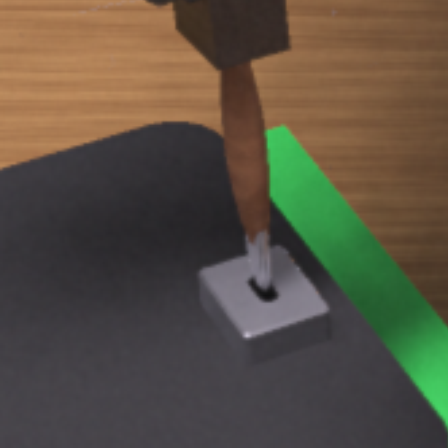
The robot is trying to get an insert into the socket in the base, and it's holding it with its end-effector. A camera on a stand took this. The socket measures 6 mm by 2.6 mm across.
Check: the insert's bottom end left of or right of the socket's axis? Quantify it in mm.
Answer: 0.0 mm
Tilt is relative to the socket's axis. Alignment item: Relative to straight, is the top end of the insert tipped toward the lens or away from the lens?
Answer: The top end is tipped 6.5° away from the lens.
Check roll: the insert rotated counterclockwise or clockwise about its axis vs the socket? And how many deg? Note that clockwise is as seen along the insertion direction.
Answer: counterclockwise, 0.5 deg
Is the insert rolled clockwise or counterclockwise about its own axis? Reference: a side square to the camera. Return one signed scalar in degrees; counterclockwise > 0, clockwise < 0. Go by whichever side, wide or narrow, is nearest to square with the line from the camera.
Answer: +20.9
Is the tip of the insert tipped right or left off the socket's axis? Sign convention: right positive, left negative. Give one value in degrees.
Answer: +2.6
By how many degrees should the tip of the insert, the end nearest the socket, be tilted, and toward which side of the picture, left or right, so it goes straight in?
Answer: 2.6° to the left
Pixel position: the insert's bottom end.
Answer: (262, 286)
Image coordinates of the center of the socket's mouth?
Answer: (263, 288)
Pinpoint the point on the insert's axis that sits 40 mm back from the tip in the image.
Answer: (231, 29)
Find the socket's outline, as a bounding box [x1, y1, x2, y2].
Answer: [249, 276, 277, 301]
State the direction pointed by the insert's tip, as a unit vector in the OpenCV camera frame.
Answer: [0.06, 0.78, 0.63]
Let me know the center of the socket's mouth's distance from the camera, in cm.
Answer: 41.9 cm
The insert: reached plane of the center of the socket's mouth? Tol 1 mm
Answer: yes
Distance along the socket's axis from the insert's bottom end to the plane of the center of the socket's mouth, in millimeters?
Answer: 0.5 mm
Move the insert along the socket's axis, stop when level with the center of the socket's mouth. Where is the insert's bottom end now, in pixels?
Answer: (263, 288)
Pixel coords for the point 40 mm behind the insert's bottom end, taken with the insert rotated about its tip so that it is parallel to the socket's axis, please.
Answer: (246, 45)
